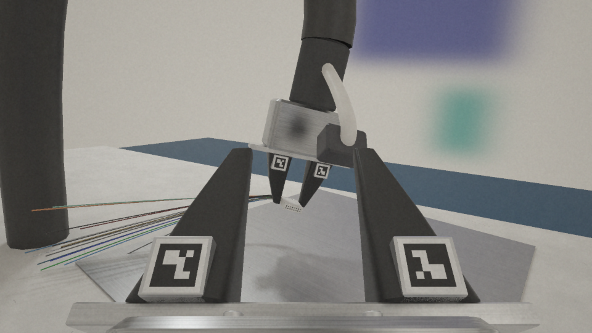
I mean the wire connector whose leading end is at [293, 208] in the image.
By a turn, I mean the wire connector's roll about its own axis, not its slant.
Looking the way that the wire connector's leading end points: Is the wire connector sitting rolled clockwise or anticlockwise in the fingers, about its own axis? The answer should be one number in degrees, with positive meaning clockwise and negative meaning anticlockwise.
-6
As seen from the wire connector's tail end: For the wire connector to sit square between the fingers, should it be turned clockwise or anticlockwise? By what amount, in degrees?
clockwise, 6°
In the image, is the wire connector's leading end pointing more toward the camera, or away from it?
toward
